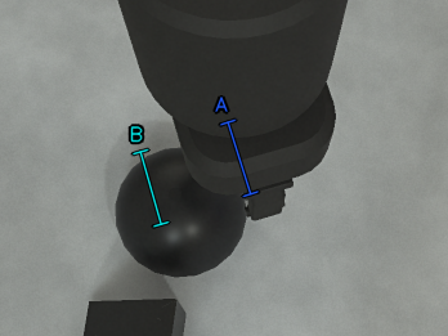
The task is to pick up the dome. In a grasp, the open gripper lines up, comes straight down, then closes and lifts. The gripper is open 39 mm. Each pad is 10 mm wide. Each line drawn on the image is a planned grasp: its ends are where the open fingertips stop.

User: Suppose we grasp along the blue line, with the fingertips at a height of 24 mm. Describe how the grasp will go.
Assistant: The fingers miss it, and close on air.
